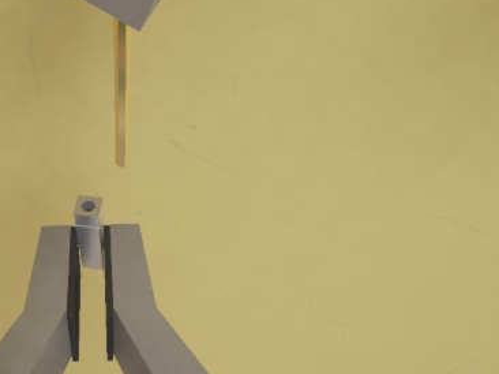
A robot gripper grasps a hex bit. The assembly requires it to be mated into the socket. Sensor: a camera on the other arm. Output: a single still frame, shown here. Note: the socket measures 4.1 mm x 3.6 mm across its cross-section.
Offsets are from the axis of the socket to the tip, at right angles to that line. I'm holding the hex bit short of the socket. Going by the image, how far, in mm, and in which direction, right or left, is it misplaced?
10 mm, right
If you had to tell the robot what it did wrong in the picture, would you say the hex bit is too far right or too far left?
I'd say it's too far right.
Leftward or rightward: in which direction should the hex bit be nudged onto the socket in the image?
Leftward
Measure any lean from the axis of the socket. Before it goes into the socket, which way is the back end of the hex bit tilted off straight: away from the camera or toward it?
The back end is tilted 3.6° away from the camera.
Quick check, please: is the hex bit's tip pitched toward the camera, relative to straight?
Yes
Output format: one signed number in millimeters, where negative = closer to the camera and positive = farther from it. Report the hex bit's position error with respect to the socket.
6
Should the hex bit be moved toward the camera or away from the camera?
toward the camera
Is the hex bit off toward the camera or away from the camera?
away from the camera
